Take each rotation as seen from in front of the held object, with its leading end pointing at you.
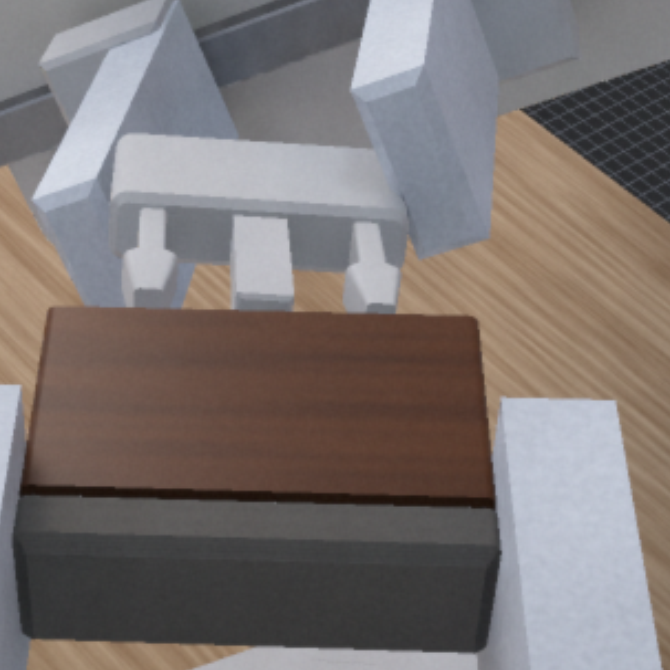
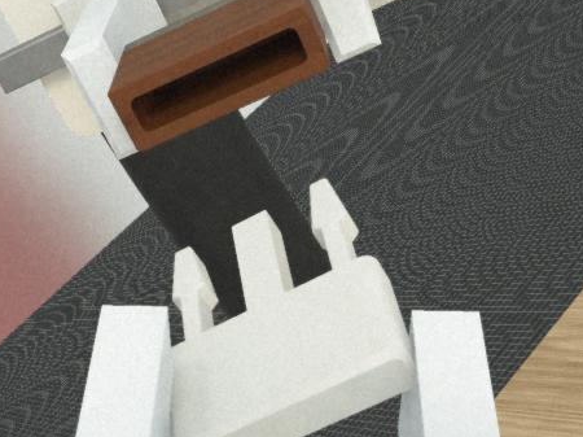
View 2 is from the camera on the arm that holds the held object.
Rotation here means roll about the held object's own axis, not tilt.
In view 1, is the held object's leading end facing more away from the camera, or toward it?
toward

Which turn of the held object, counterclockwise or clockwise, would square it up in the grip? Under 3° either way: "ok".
counterclockwise
